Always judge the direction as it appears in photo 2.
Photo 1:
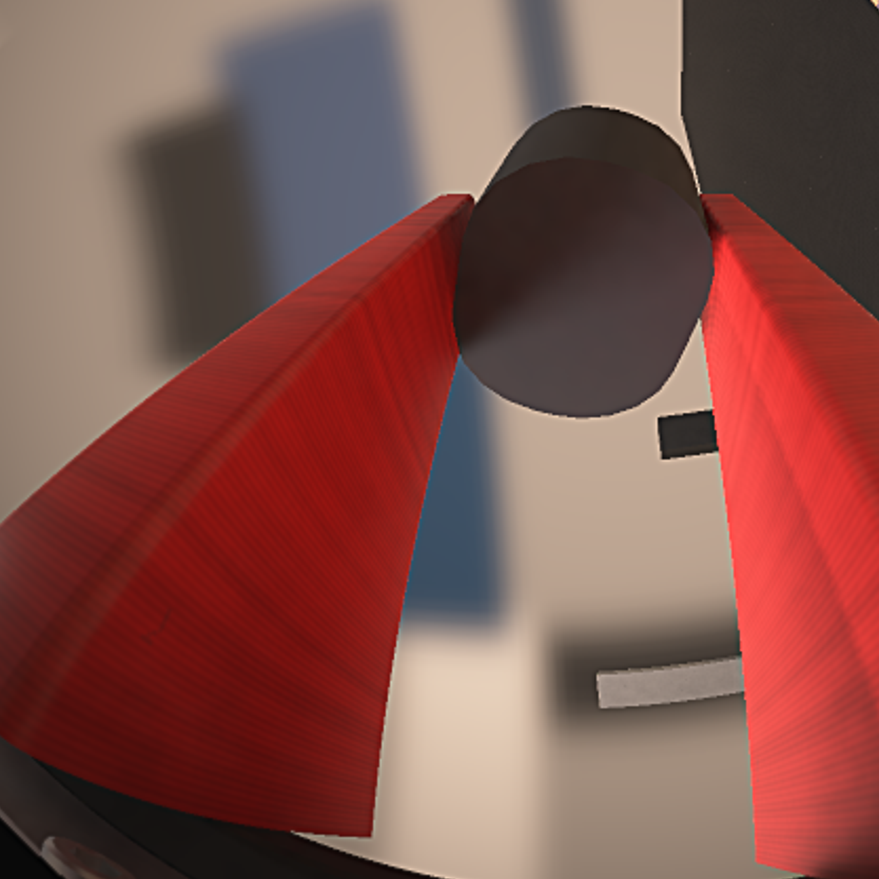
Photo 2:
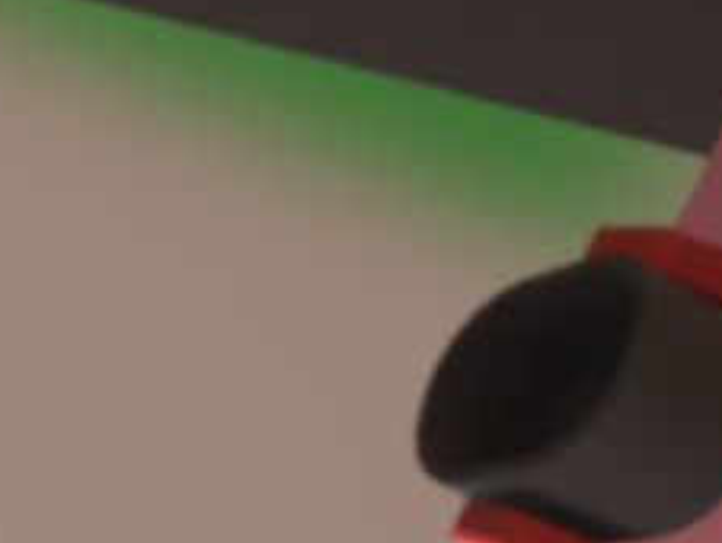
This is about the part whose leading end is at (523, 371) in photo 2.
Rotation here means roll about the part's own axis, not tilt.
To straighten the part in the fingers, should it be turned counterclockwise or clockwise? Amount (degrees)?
clockwise, 16°
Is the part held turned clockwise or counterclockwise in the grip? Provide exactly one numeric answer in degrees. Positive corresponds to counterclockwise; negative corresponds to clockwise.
16
